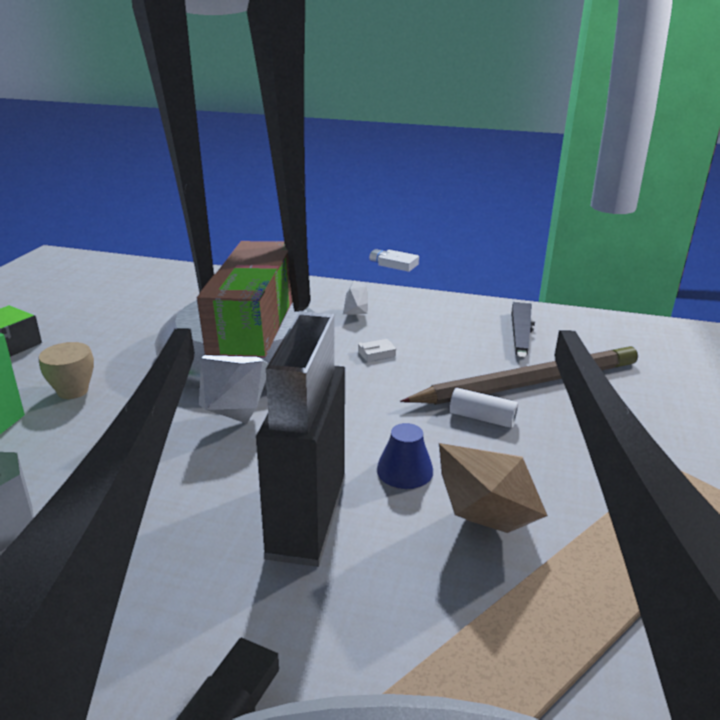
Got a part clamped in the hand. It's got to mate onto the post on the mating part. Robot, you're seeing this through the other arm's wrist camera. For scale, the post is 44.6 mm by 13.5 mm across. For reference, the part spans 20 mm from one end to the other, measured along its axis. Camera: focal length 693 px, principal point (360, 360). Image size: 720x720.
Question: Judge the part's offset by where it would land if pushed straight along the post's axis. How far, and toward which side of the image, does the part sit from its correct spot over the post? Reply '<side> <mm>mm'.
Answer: left 15.8mm

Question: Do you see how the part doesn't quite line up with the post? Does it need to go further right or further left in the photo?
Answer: It needs to go further right.

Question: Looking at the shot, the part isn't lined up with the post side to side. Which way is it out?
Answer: Left

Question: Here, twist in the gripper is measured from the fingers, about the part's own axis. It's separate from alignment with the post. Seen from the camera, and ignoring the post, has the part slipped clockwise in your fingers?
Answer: Yes

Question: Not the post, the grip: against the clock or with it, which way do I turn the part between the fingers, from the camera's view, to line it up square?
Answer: against

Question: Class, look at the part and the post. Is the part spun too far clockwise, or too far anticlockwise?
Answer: anticlockwise

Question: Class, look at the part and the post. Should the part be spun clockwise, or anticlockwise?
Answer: clockwise

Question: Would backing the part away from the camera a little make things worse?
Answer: No

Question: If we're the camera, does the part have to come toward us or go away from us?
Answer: away from us

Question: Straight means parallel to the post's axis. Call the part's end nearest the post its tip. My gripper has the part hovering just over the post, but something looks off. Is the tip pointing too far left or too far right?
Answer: Too far right.

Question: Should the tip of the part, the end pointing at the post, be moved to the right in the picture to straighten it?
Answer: No
